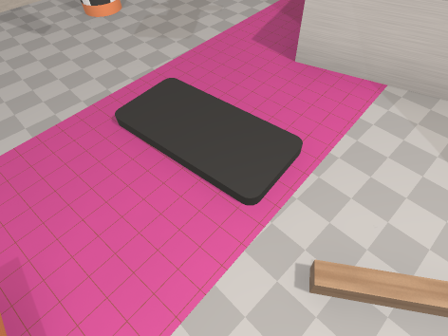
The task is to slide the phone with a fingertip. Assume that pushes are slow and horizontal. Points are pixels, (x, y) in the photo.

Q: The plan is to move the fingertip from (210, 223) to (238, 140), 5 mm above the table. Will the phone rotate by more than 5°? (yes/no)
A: yes
